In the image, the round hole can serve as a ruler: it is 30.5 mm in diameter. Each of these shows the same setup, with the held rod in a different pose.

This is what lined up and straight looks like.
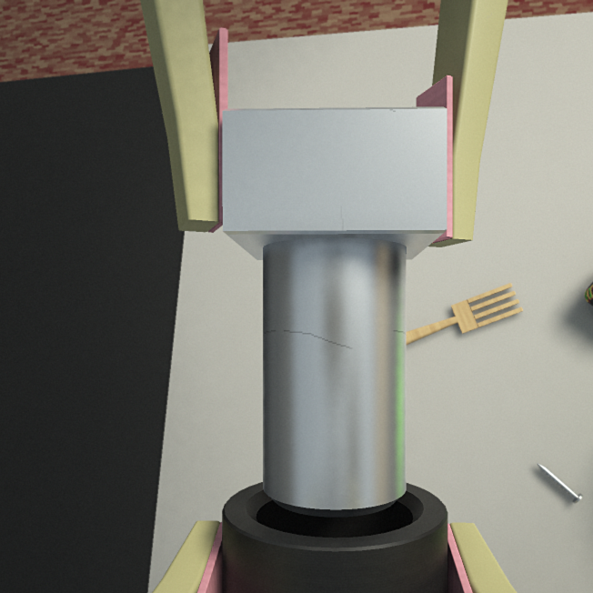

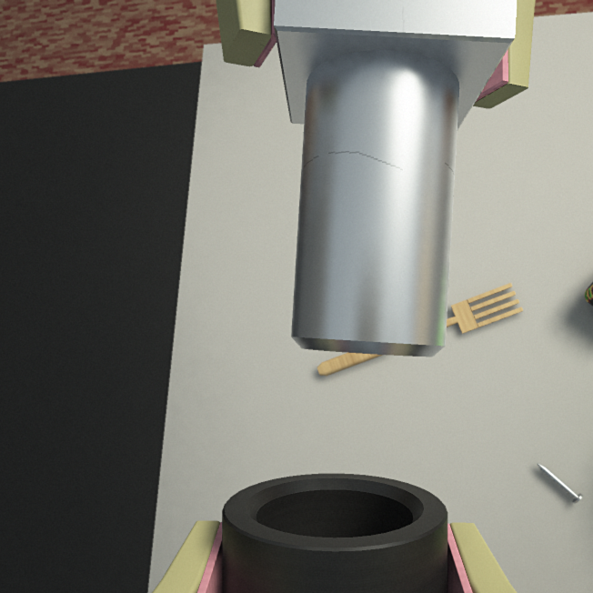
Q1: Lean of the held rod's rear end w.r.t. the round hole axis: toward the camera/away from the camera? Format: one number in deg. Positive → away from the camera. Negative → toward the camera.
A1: 2
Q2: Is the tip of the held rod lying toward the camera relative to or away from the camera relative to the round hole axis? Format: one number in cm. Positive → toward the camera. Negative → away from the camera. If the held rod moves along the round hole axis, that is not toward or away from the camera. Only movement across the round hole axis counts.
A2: 0.70
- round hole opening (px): (334, 503)

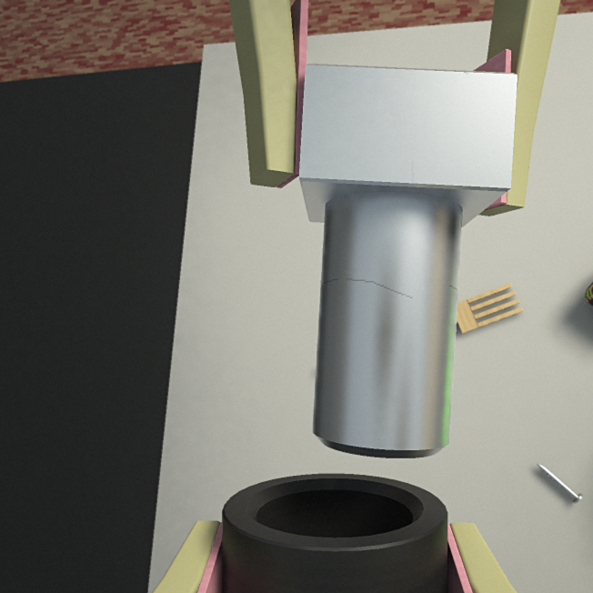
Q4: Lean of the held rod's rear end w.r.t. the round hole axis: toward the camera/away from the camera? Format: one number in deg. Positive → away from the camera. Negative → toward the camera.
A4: 1
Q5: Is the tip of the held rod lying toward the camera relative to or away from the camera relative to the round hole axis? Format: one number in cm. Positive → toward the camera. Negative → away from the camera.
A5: -0.54
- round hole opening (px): (334, 503)

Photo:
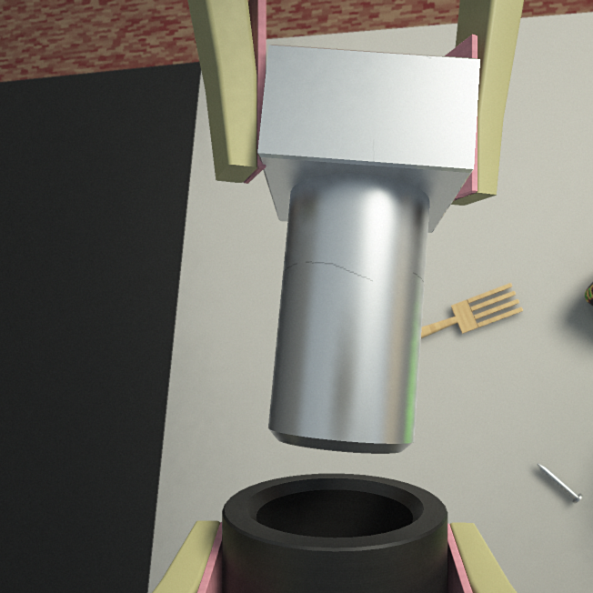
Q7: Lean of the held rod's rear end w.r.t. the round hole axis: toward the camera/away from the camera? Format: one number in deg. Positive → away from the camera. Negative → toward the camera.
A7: 7
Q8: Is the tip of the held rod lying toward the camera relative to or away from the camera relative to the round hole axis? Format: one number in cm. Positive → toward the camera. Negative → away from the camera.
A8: 0.25
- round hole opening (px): (334, 503)

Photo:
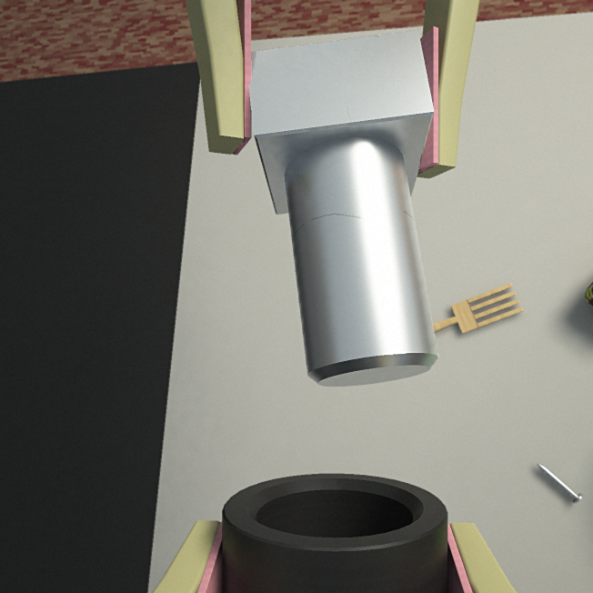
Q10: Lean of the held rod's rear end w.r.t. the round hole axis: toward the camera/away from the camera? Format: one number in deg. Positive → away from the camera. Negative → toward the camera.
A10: 13
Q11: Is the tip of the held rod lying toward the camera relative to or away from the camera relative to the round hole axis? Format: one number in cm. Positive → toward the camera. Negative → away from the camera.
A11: -0.91
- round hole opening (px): (334, 503)
